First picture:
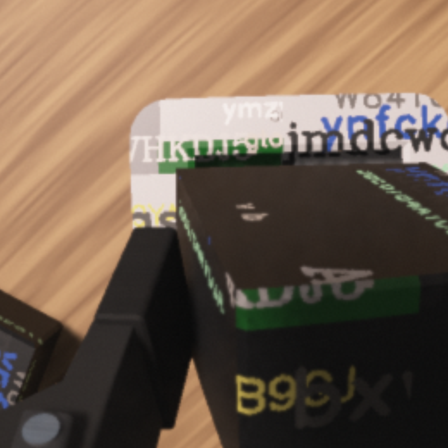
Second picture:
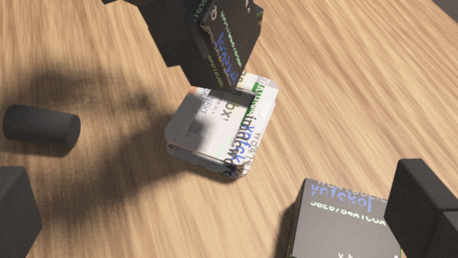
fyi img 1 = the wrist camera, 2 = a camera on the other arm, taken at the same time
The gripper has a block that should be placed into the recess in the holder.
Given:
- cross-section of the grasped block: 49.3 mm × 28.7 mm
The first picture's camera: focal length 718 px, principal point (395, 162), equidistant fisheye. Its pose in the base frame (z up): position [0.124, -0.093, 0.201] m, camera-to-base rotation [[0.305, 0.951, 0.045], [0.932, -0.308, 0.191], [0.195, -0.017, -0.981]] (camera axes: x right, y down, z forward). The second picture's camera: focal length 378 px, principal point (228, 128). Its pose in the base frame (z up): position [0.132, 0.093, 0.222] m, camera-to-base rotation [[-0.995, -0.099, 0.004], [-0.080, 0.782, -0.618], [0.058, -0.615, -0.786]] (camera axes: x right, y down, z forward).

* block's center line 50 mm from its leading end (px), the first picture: (411, 355)

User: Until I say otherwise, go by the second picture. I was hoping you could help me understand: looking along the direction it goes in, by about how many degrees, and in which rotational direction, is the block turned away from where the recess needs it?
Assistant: 2° clockwise

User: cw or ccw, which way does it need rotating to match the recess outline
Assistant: ccw
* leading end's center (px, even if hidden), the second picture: (227, 59)
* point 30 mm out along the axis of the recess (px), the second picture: (225, 80)
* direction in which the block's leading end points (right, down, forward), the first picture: [-0.40, -0.23, 0.89]
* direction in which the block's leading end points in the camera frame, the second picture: [0.25, 0.51, 0.82]
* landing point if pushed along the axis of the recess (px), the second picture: (223, 106)

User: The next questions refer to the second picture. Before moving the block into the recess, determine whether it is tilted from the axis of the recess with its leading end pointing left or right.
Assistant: right
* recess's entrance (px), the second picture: (223, 110)
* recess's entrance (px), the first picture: (302, 216)
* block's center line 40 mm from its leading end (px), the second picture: (208, 10)

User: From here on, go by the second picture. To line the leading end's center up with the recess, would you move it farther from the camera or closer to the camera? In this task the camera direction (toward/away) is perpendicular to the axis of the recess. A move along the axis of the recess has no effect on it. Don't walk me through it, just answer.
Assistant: closer

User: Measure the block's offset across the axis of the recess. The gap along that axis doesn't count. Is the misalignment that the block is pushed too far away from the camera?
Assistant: Yes
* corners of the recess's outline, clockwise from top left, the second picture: (216, 79), (257, 91), (232, 145), (186, 130)
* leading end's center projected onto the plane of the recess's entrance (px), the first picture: (291, 221)
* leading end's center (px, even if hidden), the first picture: (303, 236)
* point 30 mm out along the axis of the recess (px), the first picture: (311, 224)
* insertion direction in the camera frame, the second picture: [-0.06, 0.61, 0.79]

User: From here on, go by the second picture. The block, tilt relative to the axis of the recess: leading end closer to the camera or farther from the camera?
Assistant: farther
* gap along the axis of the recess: 45 mm
